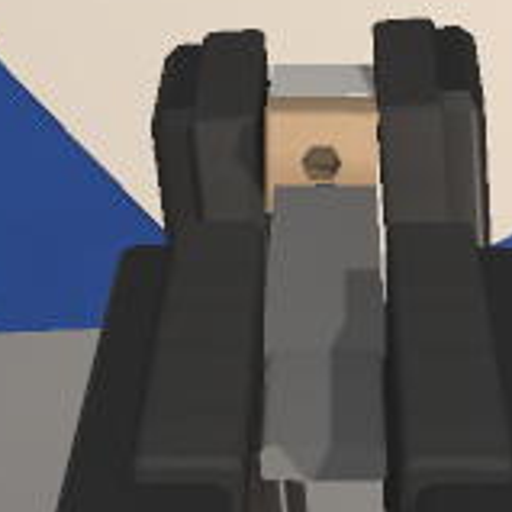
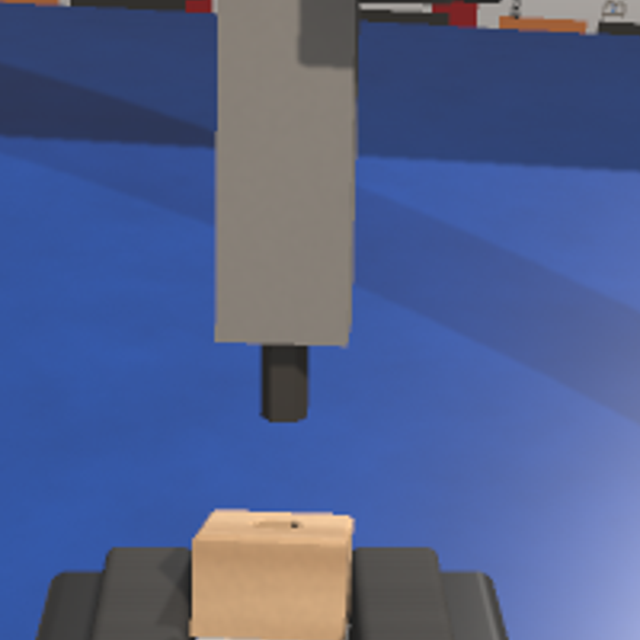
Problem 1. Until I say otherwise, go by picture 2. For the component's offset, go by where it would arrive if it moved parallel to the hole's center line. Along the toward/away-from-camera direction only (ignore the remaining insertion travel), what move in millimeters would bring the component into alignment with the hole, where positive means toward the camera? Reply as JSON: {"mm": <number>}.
{"mm": -1.1}
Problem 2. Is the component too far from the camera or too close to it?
Too close to the camera, by 1.1 mm.
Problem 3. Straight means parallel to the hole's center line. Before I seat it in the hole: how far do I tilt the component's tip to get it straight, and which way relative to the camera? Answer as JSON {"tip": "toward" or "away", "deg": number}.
{"tip": "toward", "deg": 8}
